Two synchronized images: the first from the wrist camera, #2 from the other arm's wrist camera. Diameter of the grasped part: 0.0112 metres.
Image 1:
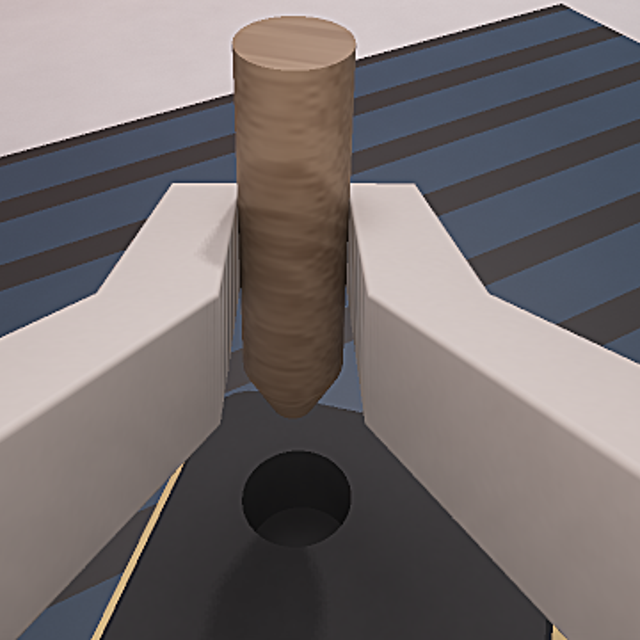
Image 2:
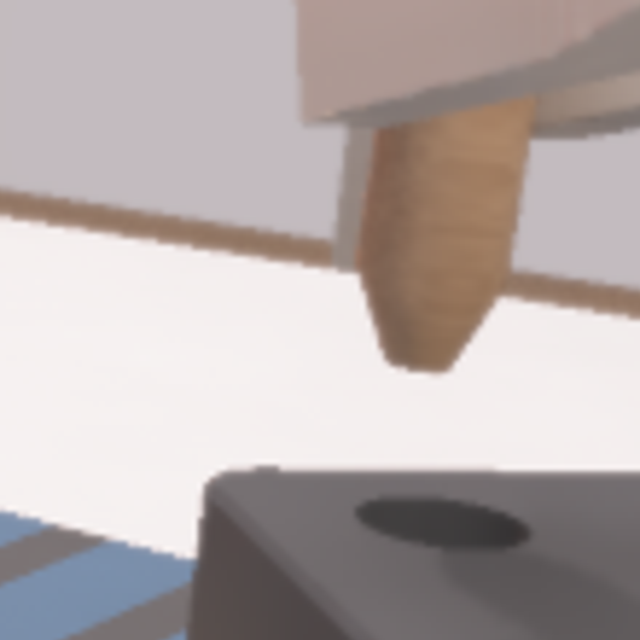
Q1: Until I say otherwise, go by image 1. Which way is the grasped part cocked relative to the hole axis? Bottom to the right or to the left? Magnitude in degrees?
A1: 2.5 deg left
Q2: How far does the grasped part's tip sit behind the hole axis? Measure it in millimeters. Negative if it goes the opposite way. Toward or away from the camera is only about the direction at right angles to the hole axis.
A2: 4.9
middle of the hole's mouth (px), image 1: (296, 496)
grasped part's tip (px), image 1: (292, 401)
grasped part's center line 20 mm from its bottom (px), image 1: (293, 267)
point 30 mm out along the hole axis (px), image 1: (285, 301)
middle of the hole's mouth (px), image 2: (442, 522)
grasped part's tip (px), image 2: (416, 365)
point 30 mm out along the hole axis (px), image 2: (493, 107)
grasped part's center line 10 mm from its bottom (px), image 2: (437, 229)
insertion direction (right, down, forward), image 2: [-0.12, 0.99, 0.12]
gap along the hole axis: 10.2 mm
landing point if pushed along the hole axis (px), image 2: (400, 503)
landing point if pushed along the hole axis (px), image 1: (296, 460)
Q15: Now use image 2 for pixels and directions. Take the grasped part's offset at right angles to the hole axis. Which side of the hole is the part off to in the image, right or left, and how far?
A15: Left, 3.2 mm
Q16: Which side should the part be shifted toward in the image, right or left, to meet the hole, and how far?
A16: Right, 3.2 mm
